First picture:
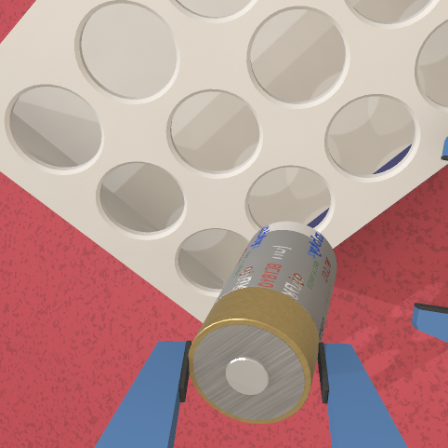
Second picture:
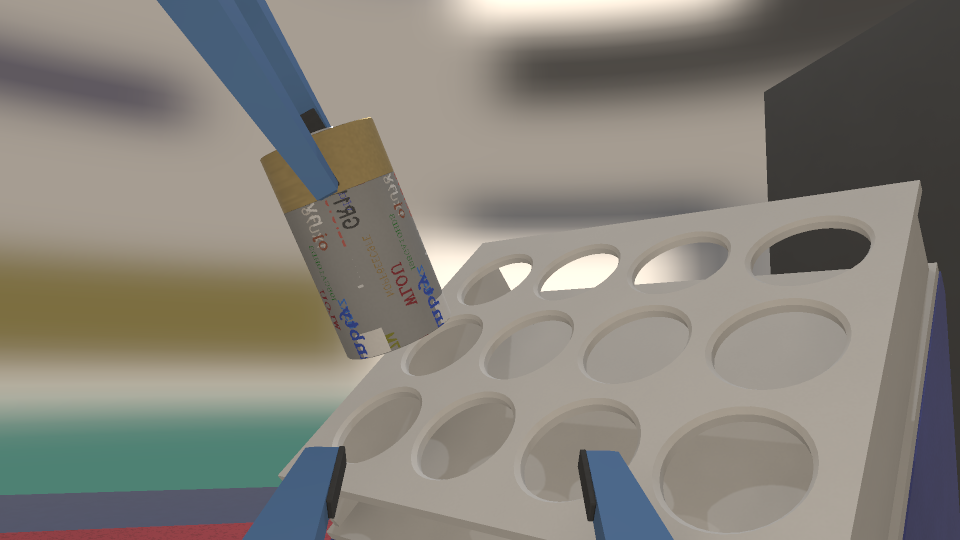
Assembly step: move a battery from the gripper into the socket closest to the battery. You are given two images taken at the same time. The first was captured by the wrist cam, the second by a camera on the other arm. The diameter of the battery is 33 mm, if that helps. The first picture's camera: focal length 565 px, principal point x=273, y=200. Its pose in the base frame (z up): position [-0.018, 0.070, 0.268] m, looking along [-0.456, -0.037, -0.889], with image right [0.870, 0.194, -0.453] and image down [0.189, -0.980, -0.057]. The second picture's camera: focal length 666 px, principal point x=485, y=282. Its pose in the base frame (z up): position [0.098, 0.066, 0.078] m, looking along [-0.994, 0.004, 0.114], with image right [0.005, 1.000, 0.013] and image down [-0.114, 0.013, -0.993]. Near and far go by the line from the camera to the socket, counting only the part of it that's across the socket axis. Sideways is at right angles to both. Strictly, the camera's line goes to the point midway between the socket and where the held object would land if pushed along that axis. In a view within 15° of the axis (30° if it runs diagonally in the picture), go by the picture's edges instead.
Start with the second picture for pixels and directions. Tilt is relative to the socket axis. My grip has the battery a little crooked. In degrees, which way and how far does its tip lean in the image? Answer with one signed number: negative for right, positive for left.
10°

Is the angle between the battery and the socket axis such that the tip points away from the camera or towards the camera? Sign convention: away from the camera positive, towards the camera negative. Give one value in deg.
-11

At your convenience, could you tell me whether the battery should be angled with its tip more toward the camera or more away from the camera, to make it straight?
Away

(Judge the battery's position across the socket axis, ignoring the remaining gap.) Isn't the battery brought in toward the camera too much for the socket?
No

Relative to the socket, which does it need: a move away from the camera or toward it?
toward
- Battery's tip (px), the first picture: x=290, y=263
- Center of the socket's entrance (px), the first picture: x=290, y=205
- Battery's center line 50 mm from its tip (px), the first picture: x=257, y=348
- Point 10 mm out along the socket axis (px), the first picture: x=290, y=218
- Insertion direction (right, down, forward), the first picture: [-0.01, -0.50, 0.86]
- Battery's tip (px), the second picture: x=399, y=334
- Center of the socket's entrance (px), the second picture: x=462, y=433
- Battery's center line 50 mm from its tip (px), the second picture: x=332, y=175
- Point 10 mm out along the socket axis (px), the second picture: x=447, y=411
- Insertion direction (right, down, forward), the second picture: [0.45, 0.79, 0.42]
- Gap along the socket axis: 41 mm
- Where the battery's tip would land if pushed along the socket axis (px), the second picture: x=463, y=430
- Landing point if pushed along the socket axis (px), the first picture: x=286, y=204

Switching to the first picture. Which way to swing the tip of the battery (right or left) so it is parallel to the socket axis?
Left

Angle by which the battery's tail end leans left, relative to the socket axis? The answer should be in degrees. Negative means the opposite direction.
12
